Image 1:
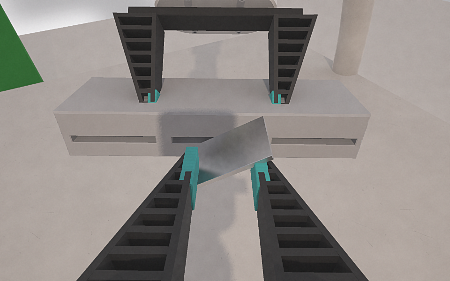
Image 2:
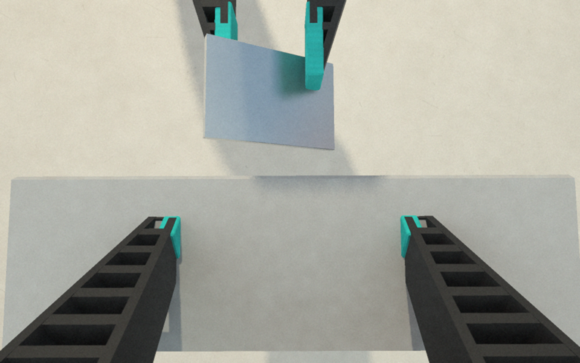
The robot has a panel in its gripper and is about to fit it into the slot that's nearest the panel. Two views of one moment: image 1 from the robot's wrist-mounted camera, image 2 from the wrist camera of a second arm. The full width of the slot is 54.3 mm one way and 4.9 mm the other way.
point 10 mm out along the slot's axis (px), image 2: x=290, y=154
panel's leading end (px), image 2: x=274, y=144
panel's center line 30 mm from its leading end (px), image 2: x=274, y=66
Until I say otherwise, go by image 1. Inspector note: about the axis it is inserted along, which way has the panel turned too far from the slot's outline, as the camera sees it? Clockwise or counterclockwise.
counterclockwise
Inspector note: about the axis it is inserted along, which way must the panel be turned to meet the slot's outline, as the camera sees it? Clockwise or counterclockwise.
clockwise
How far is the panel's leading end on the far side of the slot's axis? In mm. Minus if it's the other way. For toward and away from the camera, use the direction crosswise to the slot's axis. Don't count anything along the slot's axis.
-12.0
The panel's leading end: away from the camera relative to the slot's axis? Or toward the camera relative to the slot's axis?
toward
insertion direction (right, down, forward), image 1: [0.01, -0.55, 0.83]
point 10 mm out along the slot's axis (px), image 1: x=213, y=149
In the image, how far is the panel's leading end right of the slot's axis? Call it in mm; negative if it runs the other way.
5.2
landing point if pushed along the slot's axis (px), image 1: x=222, y=125
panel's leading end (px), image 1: x=222, y=135
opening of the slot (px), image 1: x=213, y=140
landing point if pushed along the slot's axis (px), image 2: x=274, y=177
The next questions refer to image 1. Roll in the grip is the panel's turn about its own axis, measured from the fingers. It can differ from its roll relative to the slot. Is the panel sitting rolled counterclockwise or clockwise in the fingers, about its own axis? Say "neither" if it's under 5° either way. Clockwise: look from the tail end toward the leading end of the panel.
counterclockwise
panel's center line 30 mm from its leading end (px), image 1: x=221, y=169
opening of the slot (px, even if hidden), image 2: x=290, y=179
